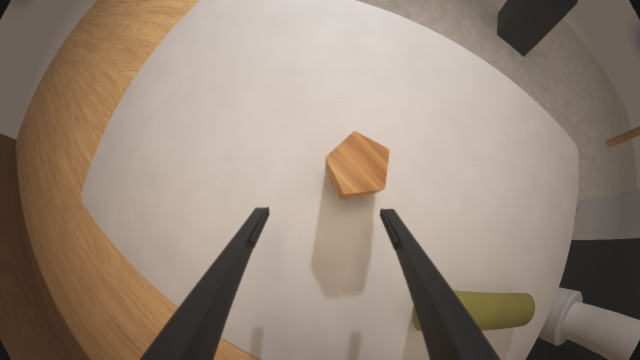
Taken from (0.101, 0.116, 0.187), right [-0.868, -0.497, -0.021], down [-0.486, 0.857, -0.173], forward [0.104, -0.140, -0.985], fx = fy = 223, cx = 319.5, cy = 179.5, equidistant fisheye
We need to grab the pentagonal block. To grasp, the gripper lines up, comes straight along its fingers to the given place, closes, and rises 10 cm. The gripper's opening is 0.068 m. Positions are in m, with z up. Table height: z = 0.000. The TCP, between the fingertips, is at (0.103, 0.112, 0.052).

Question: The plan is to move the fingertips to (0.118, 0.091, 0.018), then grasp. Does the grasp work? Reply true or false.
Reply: false

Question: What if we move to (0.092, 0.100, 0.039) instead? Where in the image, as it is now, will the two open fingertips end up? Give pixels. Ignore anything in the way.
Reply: (298, 204) and (397, 204)

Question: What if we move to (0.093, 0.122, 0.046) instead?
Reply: (277, 232) and (383, 232)

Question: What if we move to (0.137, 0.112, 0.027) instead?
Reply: (241, 188) and (330, 190)

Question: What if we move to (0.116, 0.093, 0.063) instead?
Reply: (263, 170) and (379, 171)
